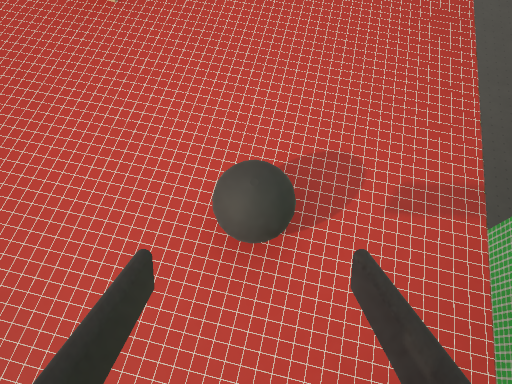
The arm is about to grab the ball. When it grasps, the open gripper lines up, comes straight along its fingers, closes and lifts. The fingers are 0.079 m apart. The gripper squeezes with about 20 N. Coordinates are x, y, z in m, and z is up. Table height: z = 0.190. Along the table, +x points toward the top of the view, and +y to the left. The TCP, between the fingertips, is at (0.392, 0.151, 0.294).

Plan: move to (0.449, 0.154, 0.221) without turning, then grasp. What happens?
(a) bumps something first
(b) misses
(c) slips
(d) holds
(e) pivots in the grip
d
